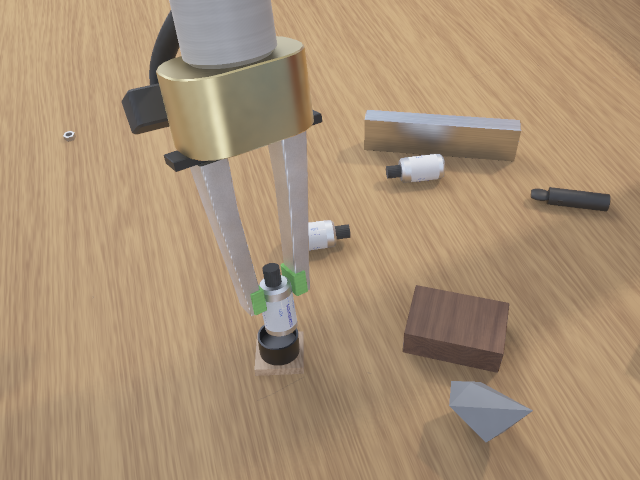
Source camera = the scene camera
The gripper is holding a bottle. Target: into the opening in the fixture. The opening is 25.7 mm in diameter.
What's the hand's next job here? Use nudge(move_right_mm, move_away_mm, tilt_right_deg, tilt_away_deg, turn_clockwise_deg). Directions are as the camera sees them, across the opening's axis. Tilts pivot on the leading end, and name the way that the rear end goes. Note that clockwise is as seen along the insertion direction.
nudge(-3.3, 3.1, 3, -8, 0)
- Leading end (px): x=281, y=328
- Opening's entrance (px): x=277, y=334
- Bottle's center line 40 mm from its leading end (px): x=273, y=280
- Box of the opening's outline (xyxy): [259, 321, 296, 348]
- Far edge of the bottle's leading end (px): x=281, y=320
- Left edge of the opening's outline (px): x=259, y=336
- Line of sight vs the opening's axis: 44 degrees
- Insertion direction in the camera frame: [0.04, 0.78, 0.62]
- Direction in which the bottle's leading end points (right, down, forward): [0.11, 0.85, 0.51]
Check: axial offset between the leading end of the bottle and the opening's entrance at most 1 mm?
No
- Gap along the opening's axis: 8.9 mm
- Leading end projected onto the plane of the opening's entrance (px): x=282, y=337
